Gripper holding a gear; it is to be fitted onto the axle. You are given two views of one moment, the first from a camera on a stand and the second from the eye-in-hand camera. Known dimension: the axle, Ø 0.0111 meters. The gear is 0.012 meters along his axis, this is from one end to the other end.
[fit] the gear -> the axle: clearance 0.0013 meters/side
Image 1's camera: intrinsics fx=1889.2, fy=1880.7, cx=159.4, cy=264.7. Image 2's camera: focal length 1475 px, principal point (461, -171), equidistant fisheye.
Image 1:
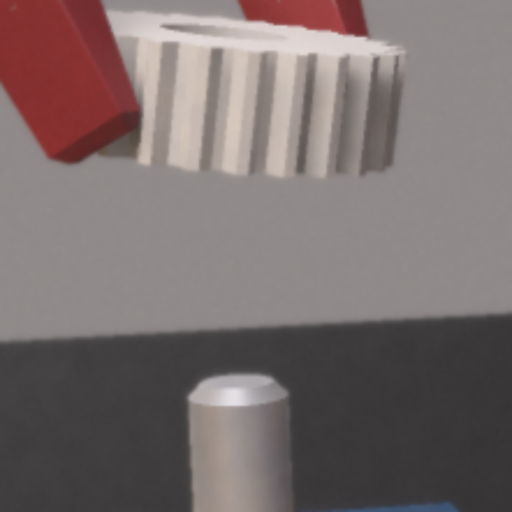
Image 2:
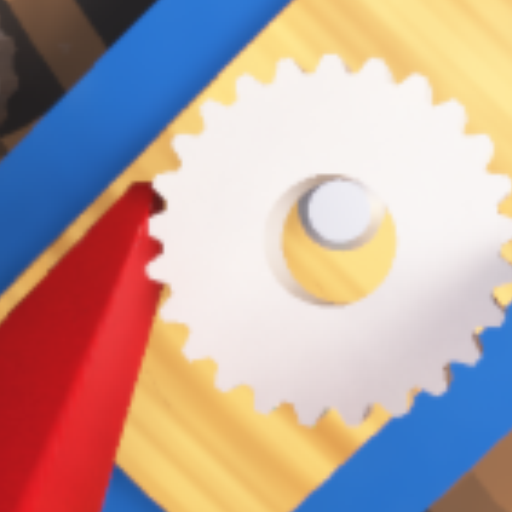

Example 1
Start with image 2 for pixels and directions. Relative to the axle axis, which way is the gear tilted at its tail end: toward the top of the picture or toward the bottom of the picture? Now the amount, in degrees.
Up, 9 degrees
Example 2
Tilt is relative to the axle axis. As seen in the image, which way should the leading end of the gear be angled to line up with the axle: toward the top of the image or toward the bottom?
top
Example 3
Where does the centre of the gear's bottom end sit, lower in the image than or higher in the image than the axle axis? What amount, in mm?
Higher, 0.2 mm
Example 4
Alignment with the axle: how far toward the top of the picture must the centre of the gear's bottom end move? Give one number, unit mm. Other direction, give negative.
-0.2
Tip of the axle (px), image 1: (237, 381)
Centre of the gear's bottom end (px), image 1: (212, 144)
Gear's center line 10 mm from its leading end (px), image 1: (222, 52)
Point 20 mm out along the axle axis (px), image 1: (229, 202)
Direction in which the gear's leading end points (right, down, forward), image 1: [-0.09, 0.97, 0.21]
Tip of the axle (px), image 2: (339, 211)
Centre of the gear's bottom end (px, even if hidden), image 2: (343, 241)
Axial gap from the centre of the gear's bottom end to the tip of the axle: 26.6 mm
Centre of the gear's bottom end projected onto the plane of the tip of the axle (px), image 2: (359, 209)
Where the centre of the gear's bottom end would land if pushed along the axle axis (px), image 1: (224, 386)
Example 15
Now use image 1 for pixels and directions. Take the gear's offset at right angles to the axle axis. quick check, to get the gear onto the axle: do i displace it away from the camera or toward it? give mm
away from the camera, 2.2 mm
